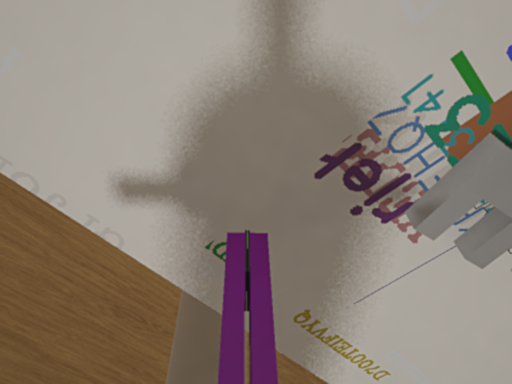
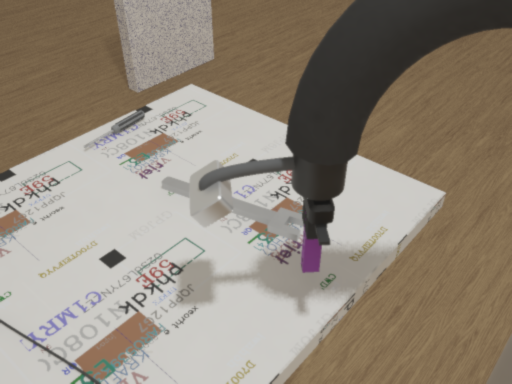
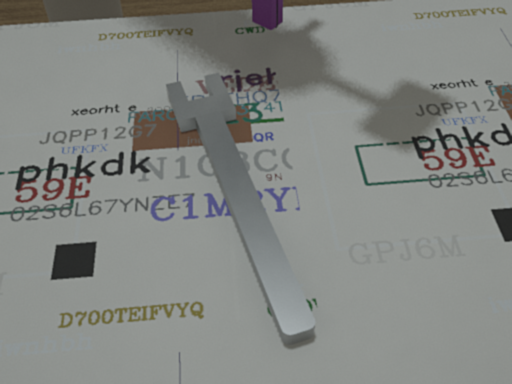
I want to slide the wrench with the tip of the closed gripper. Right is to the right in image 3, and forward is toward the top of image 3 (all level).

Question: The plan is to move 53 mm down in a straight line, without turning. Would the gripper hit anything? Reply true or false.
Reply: true
